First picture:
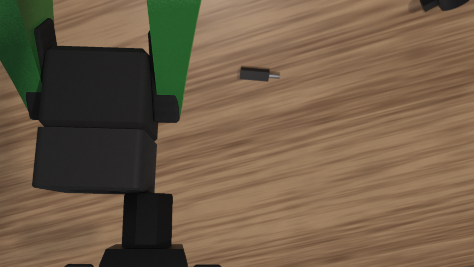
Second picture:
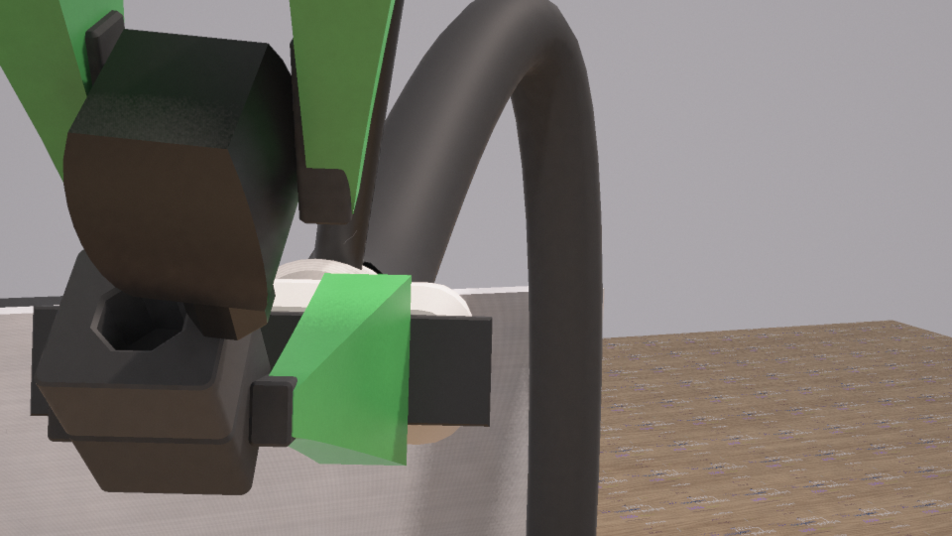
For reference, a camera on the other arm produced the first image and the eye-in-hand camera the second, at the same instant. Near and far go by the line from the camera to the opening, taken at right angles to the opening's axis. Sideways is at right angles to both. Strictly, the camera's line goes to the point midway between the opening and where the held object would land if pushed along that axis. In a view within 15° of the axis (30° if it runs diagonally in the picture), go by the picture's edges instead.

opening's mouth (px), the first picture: (98, 191)
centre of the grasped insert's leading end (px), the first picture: (149, 193)
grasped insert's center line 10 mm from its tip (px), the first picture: (147, 242)
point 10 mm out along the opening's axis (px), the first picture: (95, 239)
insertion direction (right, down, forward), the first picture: [0.02, -0.98, 0.18]
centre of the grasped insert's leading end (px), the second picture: (232, 307)
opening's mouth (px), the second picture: (142, 312)
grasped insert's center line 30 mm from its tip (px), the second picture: (184, 127)
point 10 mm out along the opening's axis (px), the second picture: (120, 260)
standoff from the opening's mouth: 0.2 mm
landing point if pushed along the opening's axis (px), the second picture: (232, 308)
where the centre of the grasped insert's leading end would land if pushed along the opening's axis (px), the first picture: (149, 192)
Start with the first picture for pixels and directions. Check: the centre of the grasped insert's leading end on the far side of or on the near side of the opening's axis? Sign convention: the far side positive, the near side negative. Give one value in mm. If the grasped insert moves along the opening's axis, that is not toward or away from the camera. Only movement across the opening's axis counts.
-3.2
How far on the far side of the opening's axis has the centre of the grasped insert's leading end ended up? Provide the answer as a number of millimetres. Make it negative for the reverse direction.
-3.2
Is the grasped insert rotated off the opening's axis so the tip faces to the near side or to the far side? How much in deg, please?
0 degrees
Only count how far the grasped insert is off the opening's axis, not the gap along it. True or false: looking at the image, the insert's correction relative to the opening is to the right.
False
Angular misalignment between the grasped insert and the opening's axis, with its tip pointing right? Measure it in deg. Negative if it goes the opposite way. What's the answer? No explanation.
-1
